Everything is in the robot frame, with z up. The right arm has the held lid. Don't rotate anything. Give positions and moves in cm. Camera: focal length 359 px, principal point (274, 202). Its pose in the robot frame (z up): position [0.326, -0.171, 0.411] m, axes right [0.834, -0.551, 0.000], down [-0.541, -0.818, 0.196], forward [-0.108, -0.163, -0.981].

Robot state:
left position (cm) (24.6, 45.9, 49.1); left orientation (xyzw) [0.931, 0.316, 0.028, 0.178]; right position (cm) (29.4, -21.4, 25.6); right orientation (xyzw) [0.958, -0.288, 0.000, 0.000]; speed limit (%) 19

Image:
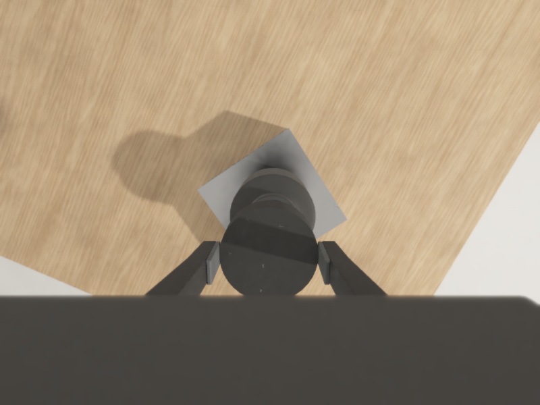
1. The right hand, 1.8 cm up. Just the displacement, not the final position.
(0.0, 0.0, 1.8)

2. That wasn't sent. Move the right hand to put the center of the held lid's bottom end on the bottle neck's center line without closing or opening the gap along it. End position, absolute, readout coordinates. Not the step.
(28.9, -22.4, 25.6)
